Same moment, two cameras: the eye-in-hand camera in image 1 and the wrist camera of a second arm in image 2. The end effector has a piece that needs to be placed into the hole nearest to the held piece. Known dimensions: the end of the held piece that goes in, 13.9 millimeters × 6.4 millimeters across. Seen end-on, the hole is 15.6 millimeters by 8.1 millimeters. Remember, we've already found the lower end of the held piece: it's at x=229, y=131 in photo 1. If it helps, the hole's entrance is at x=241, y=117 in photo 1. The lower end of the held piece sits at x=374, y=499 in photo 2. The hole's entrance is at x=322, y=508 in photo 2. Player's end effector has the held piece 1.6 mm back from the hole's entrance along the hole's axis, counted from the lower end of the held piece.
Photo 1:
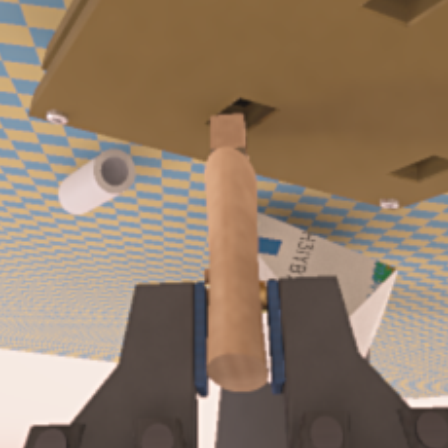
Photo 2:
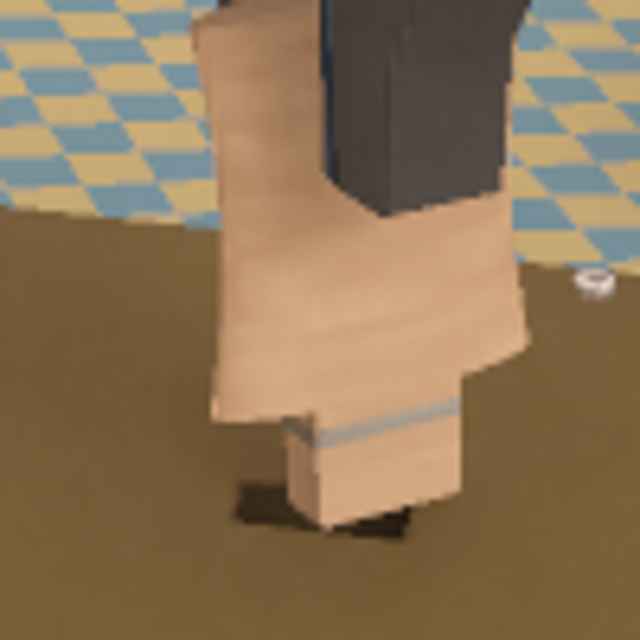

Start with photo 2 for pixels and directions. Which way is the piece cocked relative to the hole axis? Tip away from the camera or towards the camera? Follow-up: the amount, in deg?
towards, 4°
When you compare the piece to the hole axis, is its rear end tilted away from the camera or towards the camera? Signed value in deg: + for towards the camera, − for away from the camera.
-4
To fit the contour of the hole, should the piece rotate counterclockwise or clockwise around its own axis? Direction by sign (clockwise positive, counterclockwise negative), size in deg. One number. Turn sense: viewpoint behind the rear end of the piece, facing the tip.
30
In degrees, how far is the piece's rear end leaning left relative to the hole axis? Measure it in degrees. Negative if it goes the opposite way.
10
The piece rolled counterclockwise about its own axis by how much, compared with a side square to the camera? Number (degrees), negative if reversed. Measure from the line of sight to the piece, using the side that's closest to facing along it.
26
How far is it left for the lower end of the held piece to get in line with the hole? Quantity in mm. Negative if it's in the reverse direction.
4.5
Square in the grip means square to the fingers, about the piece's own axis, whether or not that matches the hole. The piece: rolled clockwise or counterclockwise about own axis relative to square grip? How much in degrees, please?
counterclockwise, 3°
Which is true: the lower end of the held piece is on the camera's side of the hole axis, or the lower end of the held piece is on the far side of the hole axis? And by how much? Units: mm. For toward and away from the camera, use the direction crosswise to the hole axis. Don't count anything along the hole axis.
camera's side, 0.3 mm
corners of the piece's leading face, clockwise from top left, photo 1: x=211, y=115, x=242, y=113, x=246, y=145, x=217, y=147
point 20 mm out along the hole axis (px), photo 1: x=231, y=219
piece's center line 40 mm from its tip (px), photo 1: x=237, y=350
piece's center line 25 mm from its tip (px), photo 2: x=367, y=219
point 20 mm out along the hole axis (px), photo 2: x=352, y=295
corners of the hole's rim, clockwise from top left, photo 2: x=241, y=477, x=411, y=497, x=406, y=539, x=232, y=519
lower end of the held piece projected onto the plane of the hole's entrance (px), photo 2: x=372, y=515
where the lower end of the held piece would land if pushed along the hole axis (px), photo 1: x=230, y=123
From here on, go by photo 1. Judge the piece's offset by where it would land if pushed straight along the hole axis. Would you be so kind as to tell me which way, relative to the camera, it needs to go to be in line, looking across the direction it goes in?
Toward the camera
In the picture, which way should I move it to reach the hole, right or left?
right
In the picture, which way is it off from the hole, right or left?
left
